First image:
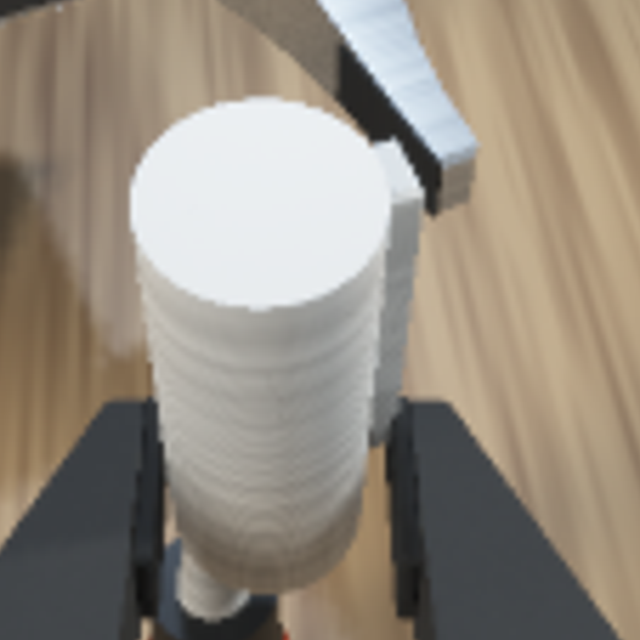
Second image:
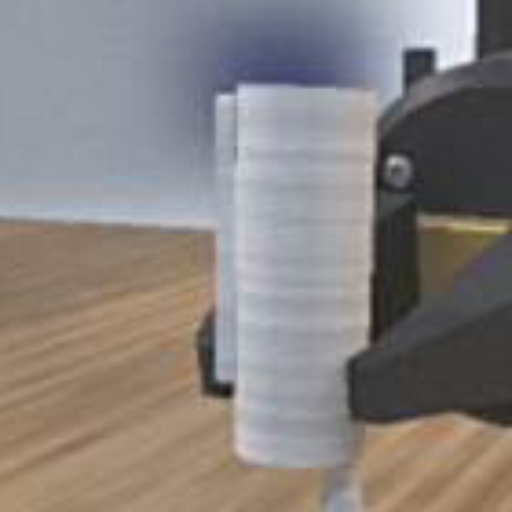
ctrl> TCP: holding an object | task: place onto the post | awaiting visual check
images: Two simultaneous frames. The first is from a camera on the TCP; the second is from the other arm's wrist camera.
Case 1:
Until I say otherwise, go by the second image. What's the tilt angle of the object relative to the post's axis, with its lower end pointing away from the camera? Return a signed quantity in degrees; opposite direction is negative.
-4.3
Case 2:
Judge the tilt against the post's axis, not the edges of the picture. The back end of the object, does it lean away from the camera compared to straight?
Yes
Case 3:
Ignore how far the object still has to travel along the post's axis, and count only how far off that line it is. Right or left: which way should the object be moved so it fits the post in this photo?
right
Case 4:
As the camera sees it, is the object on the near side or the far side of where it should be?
the far side
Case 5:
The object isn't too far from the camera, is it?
Yes, it is.
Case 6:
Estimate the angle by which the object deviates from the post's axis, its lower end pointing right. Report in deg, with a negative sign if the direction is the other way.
-3.6
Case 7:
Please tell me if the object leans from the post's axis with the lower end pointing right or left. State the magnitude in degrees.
3.6 deg left
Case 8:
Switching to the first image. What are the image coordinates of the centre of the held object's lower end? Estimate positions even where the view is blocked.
(267,504)
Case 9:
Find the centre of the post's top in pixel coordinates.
(210,525)
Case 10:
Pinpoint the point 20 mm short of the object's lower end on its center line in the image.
(264,394)
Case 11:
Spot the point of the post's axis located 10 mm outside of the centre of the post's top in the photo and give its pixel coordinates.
(207,464)
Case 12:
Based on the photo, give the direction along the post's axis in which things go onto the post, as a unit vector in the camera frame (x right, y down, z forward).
[-0.01, 0.71, 0.71]
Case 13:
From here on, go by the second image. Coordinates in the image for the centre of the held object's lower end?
(300,452)
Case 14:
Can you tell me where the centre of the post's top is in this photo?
(339,461)
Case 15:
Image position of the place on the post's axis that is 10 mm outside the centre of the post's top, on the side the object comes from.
(336,387)
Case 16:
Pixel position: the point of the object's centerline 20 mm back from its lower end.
(302,300)
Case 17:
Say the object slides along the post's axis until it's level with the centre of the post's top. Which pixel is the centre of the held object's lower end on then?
(300,458)
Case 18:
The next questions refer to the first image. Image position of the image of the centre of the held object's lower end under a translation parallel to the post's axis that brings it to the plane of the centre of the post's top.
(267,510)
